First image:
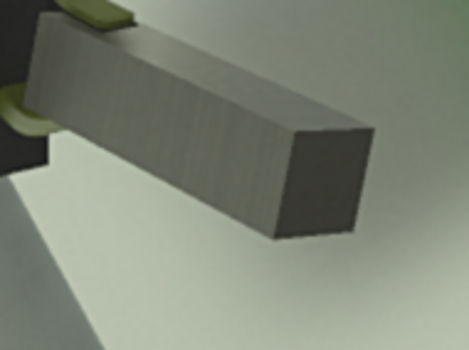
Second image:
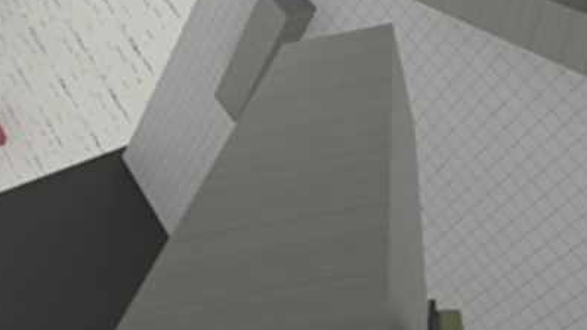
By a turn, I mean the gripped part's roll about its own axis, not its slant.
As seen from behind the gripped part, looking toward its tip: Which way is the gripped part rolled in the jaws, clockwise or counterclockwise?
counterclockwise
